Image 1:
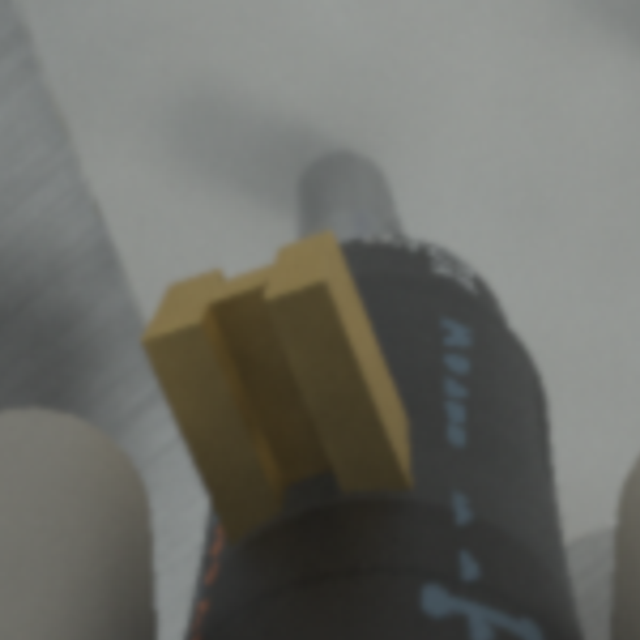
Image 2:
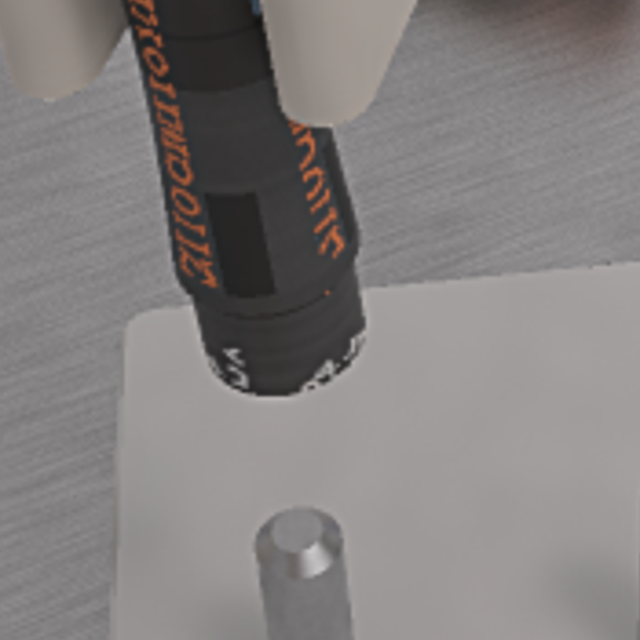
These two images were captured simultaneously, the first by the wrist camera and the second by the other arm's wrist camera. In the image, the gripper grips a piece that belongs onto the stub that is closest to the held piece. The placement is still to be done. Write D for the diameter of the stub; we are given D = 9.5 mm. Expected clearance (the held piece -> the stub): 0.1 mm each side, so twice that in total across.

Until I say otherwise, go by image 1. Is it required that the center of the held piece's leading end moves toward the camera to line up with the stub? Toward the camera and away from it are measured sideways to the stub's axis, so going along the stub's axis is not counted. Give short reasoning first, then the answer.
Image 1: leading end at (383, 356), stub at (355, 272)
Image 2: leading end at (286, 337), stub at (297, 530)
Let g be the gap along the axis, d the offset away from image 1's camera, and s the offset to the right in image 1
s ≈ 0.9 mm
In image 1 it looks 5.6 mm out along the axis: 0.27 g + 0.96 d - 0.01 s = 5.6
In image 2 it looks 18.8 mm out along the axis: 0.62 g - 0.76 d - 0.2 s = 18.8
Solving: g = 28.1 mm, d = -2.1 mm
Final answer: no
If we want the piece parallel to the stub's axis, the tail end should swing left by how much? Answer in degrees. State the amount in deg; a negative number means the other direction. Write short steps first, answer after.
Leading end at (383, 356)
30 mm back along its center line: (383, 572)
If it were straight, that would be at (426, 570)
The difference has a component of 42.4 px left
At about 23.07 px/mm, that's 42.4 / 23.07 = 1.8 mm
Its tail end leans asin(1.8 / 30) = 3° that way, so its leading end points right
Final answer: -3
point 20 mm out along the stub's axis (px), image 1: (367, 348)
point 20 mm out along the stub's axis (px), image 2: (280, 407)
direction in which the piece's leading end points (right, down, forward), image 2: [0.08, 0.79, 0.61]
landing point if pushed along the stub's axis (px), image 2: (308, 516)
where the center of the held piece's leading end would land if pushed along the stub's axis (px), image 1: (362, 246)
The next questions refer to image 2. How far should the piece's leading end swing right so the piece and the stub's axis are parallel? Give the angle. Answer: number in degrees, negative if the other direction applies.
-3
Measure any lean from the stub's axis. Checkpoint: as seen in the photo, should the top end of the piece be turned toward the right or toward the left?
right
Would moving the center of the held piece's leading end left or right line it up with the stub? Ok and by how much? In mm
left, 1.4 mm
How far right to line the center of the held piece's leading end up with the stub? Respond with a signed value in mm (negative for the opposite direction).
-1.4
